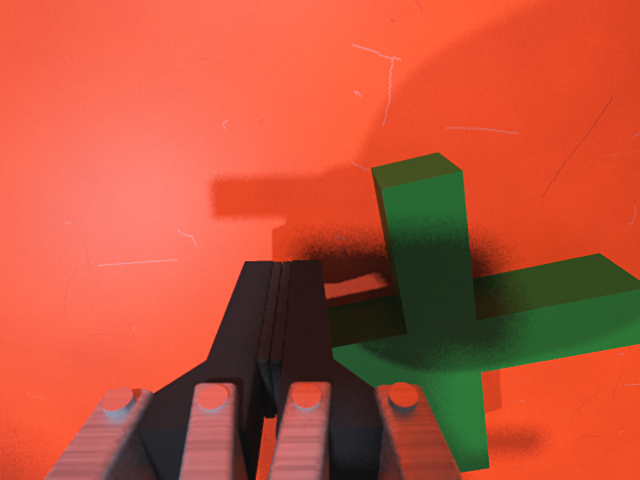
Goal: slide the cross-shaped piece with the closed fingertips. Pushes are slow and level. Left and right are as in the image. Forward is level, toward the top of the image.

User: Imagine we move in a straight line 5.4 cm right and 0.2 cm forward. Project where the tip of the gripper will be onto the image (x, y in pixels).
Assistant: [489, 279]

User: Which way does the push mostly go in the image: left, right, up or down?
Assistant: right

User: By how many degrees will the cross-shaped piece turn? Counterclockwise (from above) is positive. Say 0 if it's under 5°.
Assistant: -29
